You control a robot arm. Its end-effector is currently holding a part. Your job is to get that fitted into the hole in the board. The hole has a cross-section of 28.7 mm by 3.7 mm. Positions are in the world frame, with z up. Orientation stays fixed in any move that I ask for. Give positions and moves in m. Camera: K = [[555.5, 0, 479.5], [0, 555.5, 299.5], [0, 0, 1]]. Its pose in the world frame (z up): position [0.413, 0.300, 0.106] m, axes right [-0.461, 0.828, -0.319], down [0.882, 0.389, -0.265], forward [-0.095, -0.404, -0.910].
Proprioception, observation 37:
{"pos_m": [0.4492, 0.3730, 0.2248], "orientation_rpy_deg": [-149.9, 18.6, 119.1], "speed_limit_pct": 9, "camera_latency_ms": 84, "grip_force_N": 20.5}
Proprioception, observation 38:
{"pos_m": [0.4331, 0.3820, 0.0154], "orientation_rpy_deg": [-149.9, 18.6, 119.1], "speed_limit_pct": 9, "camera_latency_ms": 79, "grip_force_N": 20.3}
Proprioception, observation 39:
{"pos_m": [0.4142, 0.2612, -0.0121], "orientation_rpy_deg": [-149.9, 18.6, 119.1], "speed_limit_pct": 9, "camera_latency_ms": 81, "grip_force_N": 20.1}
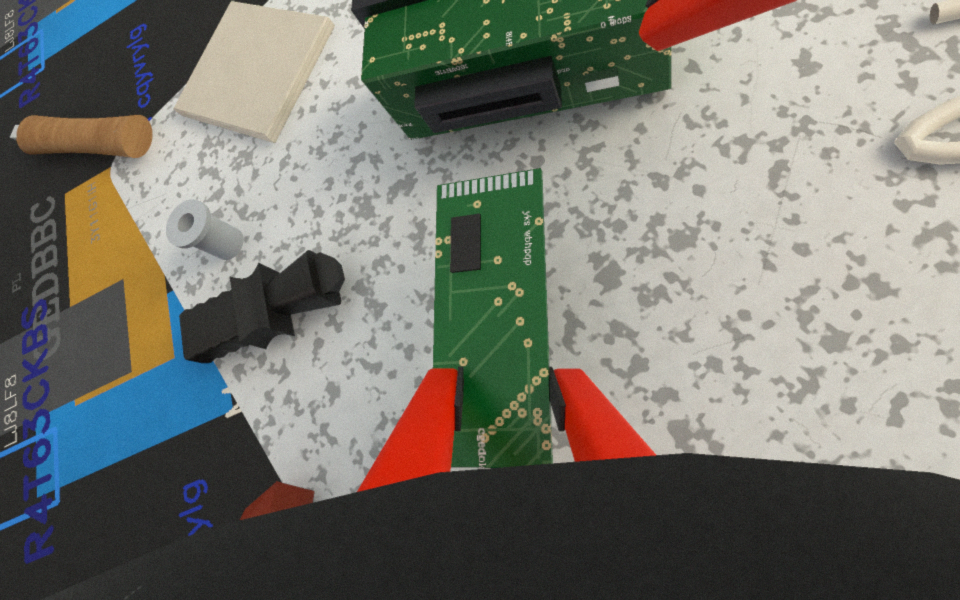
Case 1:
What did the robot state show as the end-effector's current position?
[0.4142, 0.2612, -0.0121]

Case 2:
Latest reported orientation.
[-149.9, 18.6, 119.1]
